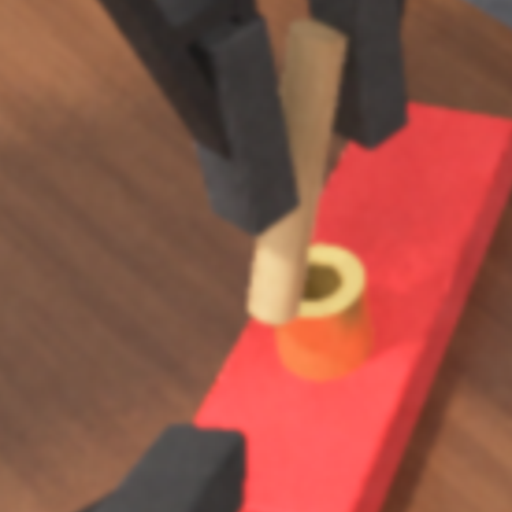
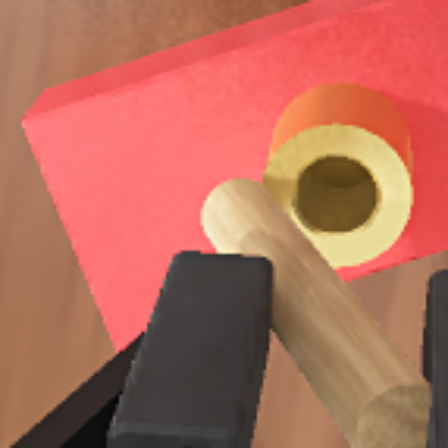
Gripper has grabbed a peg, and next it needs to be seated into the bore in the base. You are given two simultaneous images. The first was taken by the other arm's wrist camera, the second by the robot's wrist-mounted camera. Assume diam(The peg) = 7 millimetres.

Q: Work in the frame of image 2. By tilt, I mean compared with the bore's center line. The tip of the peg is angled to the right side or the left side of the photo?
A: It is angled to the left side.

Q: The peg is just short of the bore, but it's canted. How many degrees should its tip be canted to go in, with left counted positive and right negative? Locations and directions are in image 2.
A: -21°

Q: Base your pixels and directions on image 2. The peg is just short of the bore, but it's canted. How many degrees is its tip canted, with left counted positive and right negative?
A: +21°

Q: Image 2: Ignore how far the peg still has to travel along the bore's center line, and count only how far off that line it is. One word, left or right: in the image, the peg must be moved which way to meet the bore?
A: right

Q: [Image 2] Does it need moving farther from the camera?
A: No.
